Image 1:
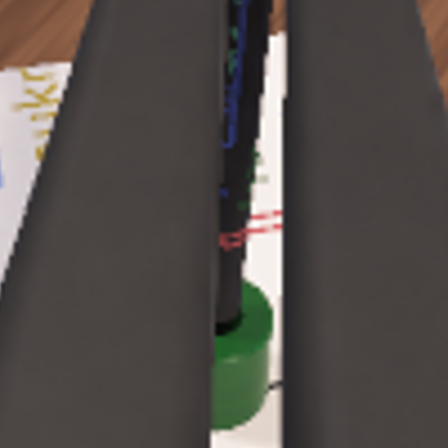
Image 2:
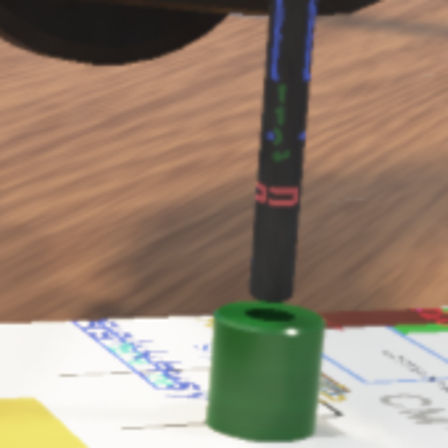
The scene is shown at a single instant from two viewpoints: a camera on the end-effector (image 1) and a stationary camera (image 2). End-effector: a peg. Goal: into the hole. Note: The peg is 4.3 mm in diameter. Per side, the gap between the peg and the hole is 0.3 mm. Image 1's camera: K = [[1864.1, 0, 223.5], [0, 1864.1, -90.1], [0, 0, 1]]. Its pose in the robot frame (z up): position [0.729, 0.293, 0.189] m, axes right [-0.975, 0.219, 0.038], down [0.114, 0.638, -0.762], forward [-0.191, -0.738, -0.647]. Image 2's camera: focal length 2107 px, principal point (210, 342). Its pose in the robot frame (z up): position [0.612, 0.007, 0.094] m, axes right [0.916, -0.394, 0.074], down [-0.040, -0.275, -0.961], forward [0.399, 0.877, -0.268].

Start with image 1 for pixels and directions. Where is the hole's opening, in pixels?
(217, 314)

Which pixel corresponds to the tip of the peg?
(217, 307)

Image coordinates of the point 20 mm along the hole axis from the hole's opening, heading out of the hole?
(225, 176)

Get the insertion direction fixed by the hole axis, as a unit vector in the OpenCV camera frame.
[-0.04, 0.76, 0.65]

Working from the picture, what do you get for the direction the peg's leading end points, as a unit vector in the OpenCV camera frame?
[-0.07, 0.83, 0.56]

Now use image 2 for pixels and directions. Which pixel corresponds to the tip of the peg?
(270, 295)

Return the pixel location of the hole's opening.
(269, 314)

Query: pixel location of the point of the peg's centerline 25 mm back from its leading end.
(289, 44)

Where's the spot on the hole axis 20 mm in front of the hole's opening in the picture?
(287, 111)

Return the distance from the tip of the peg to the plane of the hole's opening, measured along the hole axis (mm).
1.8 mm

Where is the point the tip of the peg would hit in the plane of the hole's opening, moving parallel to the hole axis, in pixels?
(269, 313)

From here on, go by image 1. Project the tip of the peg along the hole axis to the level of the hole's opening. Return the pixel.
(217, 318)

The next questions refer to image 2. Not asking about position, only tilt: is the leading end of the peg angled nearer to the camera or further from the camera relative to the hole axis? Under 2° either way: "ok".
Further

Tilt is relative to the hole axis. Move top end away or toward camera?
away

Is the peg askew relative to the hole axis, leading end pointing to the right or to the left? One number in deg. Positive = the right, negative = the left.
0

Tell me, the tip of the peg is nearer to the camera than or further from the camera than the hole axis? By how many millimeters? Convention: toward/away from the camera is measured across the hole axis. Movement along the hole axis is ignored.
Further, 0.5 mm

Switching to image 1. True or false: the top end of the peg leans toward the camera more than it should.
False
